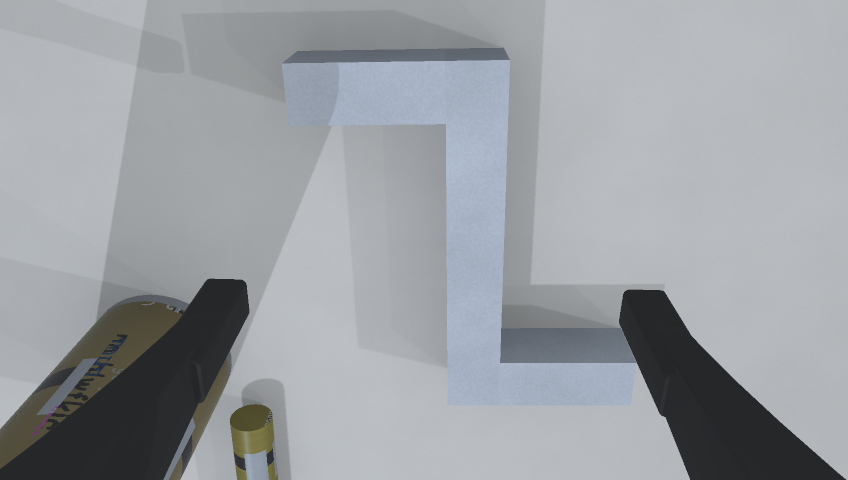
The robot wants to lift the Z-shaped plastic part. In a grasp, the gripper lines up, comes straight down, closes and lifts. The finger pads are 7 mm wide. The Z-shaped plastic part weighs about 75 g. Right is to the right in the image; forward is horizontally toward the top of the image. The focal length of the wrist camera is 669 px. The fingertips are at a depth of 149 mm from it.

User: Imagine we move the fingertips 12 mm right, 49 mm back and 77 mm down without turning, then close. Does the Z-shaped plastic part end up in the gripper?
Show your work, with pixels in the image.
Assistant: Open fingertips: (353, 311) and (585, 317)
Their height above the table: 5 mm
Way in: clear.
The fingers overlap it by 17 mm from their tips.
Width at the pads: 17 mm
Once gripped, the pads press on it head-on.
Weight: about 75 g
Center of mass: (473, 238), 33 mm horizontally from the middle of where it's gripped
The pads can hold that.
Answer: Yes
